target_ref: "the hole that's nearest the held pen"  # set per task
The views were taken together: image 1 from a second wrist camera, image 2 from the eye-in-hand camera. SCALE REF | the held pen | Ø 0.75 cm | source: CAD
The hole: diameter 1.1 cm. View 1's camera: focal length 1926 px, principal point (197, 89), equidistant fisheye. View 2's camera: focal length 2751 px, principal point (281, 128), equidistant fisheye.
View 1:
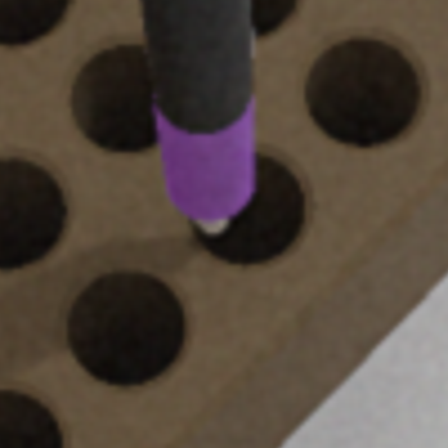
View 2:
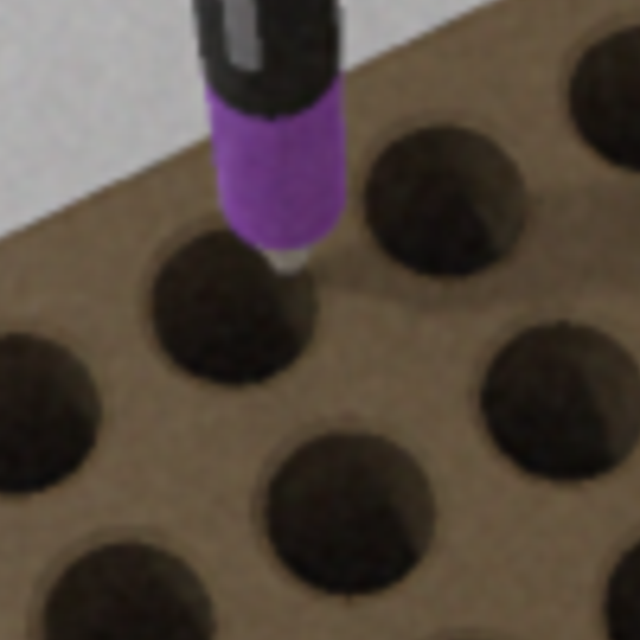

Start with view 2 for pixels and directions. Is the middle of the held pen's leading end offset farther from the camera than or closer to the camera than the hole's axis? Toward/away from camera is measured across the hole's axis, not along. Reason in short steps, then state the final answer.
View 2: lower end at (290, 275), hole at (234, 301)
View 1: lower end at (214, 234), hole at (246, 205)
Let g be the gap along the axis, d the offset away from view 2's camera, and s the offset to the right in view 2
s ≈ 3.7 mm
In view 2 it looks 1.6 mm out along the axis: 0.34 g + 0.94 d - 0.03 s = 1.6
In view 1 it looks -2.2 mm out along the axis: 0.29 g - 0.94 d - 0.17 s = -2.2
Solving: g = 0.2 mm, d = 1.7 mm
Answer: Farther
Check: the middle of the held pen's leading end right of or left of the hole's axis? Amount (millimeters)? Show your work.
Lower end at (290, 275), hole at (234, 301)
Gap along the axis ≈ 0.2 mm
Pushed straight in, it lands at (290, 276)
Its miss has a component of 56.3 px right
Scale that way ≈ 15.39 px/mm
Offset = 56.3 / 15.39 = 3.7 mm
Answer: Right, 3.7 mm
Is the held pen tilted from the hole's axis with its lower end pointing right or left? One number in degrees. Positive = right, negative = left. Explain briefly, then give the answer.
Lower end at (290, 275)
30 mm back along its center line: (274, 97)
If it were straight, that would be at (297, 83)
The difference has a component of 22.3 px left
At about 18.2 px/mm, that's 22.3 / 18.2 = 1.2 mm
Its top leans asin(1.2 / 30) = 2° that way, so its lower end points right
Answer: 2
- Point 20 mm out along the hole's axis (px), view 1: (236, 137)
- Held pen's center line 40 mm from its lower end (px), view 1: (201, 66)
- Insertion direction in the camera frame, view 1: [0.06, 0.34, 0.94]
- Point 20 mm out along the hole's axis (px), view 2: (231, 183)
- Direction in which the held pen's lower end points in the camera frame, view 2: [0.03, 0.38, 0.93]
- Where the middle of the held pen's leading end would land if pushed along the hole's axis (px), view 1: (214, 235)
